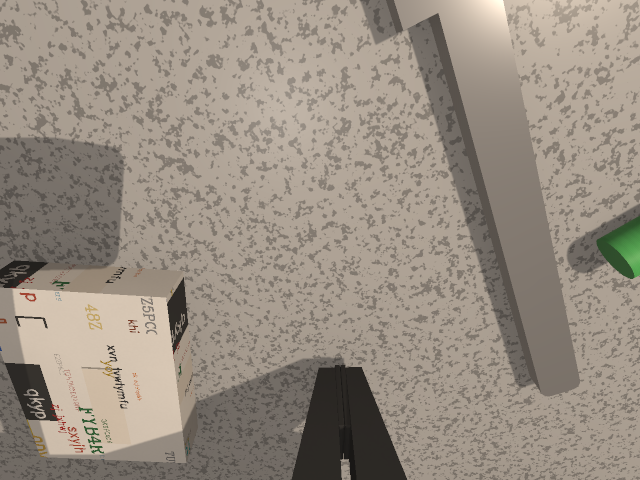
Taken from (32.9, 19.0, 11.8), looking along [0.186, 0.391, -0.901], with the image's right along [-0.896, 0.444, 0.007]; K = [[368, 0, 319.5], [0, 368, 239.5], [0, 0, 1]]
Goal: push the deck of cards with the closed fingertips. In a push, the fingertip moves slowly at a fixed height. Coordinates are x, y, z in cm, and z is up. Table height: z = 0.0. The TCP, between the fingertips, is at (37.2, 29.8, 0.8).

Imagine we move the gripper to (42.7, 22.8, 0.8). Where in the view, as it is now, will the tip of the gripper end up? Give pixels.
(118, 303)

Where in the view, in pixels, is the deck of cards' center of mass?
(107, 370)

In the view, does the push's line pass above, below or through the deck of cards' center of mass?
Above it

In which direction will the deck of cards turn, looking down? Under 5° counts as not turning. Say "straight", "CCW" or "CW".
CCW

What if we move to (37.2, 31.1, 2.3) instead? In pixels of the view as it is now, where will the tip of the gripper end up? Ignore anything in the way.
(356, 434)

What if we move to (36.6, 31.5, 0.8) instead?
(369, 402)

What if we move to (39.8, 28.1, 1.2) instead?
(262, 380)
